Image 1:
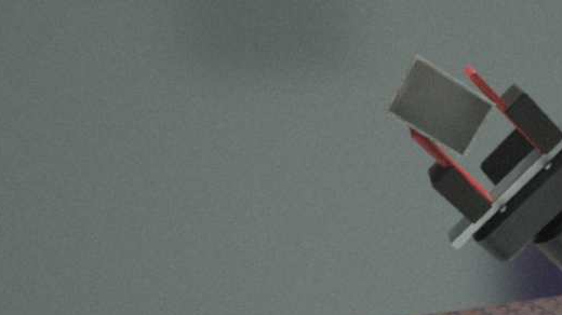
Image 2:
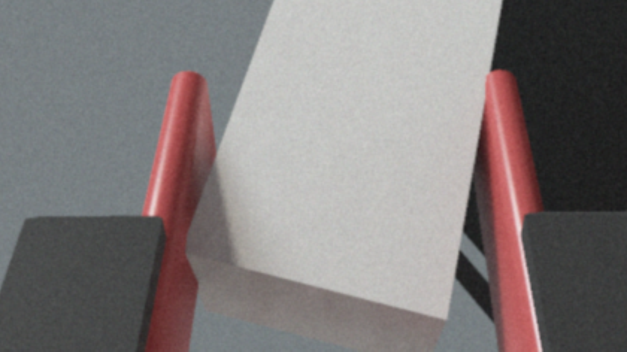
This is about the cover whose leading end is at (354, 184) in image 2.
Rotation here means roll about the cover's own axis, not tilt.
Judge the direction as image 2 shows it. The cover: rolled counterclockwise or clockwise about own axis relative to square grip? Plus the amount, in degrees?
Clockwise, 14°
